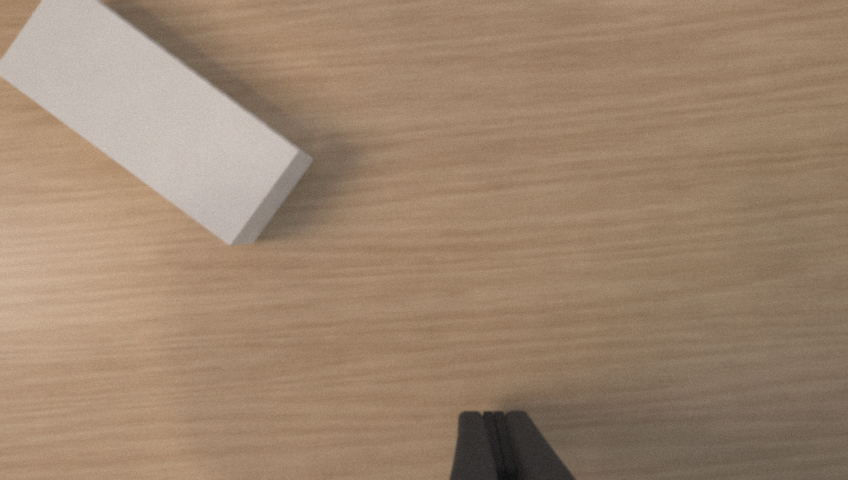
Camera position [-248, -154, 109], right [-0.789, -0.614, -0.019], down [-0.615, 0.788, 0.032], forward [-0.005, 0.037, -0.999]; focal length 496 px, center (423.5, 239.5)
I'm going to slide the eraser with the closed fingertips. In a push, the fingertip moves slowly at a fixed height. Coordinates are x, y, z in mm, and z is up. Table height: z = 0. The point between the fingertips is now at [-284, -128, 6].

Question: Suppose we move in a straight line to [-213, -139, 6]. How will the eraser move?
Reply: It slides along with almost no turn.
